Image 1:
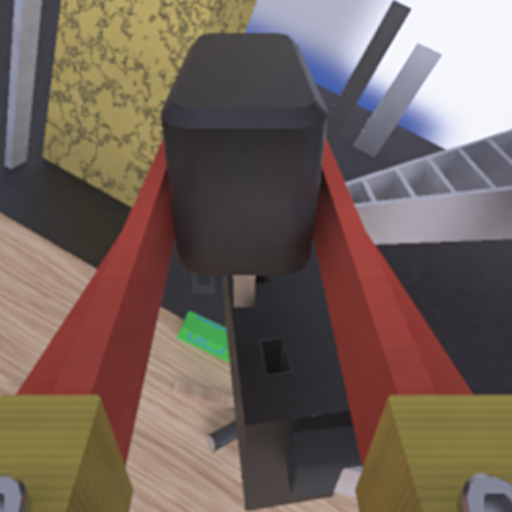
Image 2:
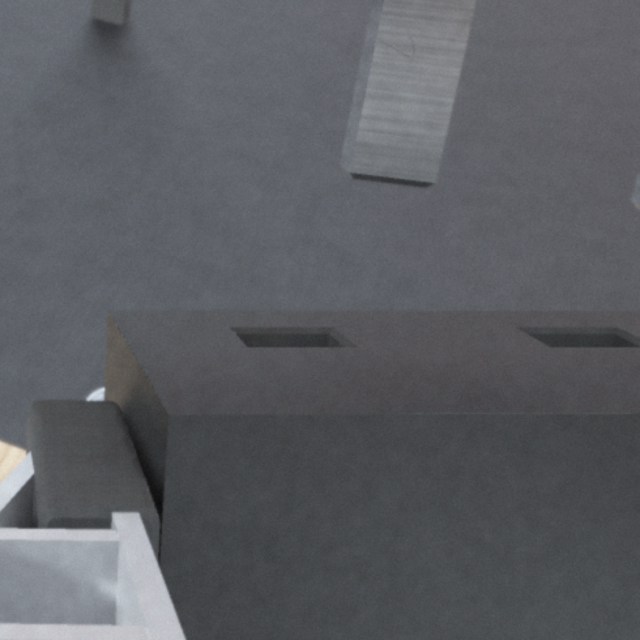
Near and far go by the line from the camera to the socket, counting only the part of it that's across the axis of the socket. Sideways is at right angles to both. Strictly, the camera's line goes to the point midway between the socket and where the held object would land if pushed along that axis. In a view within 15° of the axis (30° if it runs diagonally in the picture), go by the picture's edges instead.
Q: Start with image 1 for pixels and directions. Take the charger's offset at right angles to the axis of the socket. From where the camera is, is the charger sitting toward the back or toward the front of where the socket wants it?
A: back
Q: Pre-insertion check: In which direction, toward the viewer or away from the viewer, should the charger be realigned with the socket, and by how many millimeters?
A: Toward the viewer, 7 mm
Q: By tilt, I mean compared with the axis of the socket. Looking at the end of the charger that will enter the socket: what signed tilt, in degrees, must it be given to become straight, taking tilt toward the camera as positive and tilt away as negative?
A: -6°
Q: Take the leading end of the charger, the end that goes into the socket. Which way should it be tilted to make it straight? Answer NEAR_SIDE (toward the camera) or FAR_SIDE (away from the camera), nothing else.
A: FAR_SIDE
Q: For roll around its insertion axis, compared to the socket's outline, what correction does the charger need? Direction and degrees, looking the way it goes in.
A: Counterclockwise 8°
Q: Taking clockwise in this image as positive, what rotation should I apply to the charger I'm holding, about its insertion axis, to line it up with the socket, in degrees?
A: -8°
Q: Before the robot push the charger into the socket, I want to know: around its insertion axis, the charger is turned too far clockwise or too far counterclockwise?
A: Too far clockwise
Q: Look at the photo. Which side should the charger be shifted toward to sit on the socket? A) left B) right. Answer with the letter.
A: B
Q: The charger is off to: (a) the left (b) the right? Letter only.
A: a
